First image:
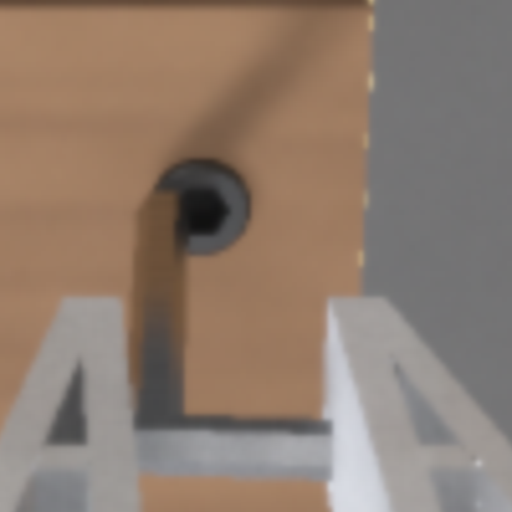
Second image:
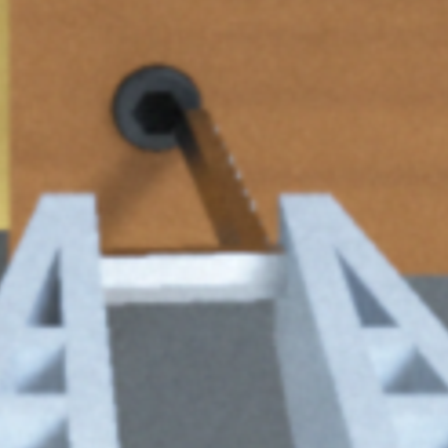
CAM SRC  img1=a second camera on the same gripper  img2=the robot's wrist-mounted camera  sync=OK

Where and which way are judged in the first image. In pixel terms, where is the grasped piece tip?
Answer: [162, 209]
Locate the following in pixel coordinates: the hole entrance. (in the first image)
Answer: [201, 211]
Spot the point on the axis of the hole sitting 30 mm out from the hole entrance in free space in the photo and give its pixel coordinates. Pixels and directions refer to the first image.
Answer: [229, 389]
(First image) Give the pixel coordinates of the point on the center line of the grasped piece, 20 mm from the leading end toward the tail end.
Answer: [157, 344]
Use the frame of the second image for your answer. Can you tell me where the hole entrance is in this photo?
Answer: [157, 112]
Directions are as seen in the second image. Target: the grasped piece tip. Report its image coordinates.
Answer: [194, 127]
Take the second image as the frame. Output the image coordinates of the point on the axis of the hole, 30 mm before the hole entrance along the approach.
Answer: [181, 271]
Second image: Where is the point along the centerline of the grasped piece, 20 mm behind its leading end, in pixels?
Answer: [230, 210]
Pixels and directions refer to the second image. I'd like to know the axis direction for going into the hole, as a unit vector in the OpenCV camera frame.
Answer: [0.00, -0.33, 0.94]
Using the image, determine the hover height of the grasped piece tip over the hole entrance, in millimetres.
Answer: 1.4 mm
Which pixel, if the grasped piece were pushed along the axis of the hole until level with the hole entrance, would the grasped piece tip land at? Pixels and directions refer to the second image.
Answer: [193, 121]
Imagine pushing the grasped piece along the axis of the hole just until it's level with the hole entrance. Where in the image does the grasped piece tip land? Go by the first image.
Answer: [162, 202]
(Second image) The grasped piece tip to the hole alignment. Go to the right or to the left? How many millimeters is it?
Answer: left, 2.8 mm
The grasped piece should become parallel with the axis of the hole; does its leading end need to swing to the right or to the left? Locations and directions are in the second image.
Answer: right
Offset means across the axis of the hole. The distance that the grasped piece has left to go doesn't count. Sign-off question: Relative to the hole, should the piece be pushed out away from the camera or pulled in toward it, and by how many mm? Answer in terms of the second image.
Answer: In toward the camera, 1.3 mm
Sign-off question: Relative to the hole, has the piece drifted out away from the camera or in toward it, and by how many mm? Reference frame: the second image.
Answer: Out away from the camera, 1.3 mm
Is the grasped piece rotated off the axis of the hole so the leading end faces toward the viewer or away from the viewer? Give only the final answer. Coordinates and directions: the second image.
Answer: away
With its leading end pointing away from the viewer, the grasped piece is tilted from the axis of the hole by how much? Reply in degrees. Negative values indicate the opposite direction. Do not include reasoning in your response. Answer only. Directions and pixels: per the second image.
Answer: 3.9
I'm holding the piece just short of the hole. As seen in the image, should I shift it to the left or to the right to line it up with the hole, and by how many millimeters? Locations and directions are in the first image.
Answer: To the right, 2.8 mm
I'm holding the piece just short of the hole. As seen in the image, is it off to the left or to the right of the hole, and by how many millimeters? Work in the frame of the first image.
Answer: To the left, 2.8 mm
